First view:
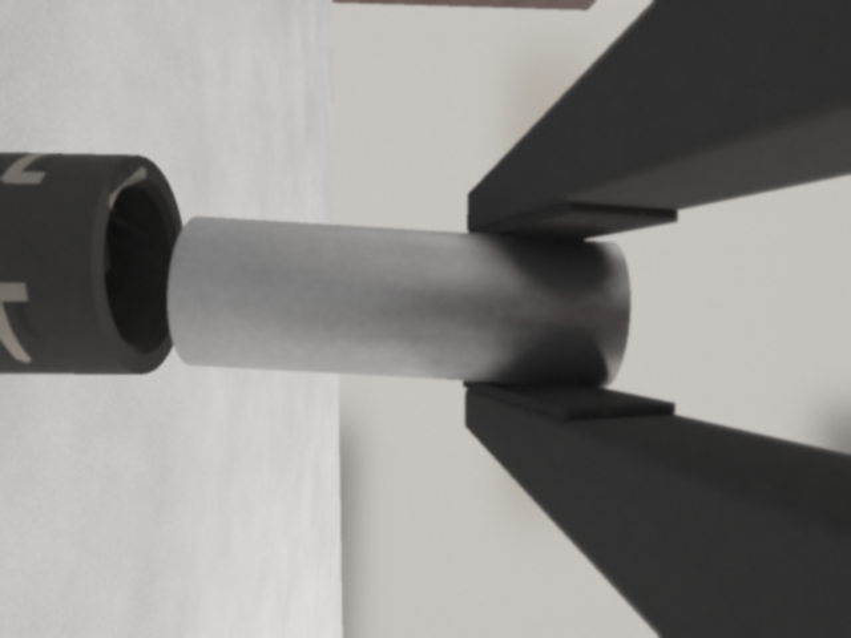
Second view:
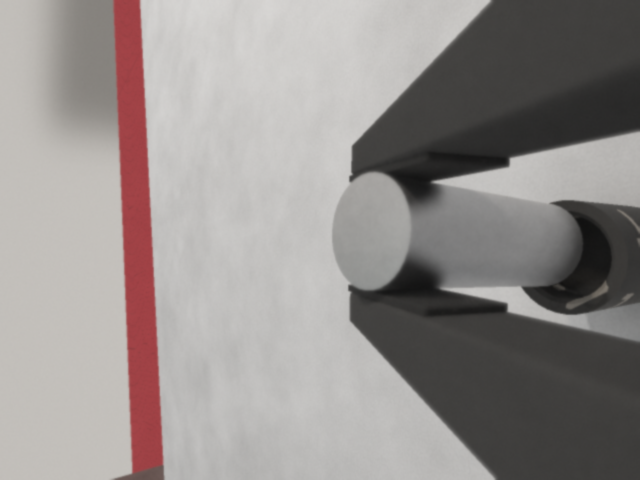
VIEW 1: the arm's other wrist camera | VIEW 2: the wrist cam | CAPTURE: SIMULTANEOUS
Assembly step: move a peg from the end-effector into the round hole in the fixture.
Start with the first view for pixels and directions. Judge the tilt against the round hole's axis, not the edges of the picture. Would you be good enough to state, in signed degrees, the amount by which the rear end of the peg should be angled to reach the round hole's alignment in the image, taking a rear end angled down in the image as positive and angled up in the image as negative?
-3°
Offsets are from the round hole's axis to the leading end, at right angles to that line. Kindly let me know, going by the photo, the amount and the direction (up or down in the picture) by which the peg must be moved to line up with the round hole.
Up, 3.0 mm
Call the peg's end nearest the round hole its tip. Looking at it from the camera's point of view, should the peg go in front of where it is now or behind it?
front
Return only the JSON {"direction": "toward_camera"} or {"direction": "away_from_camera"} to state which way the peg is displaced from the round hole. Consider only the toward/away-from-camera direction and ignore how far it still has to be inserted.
{"direction": "away_from_camera"}
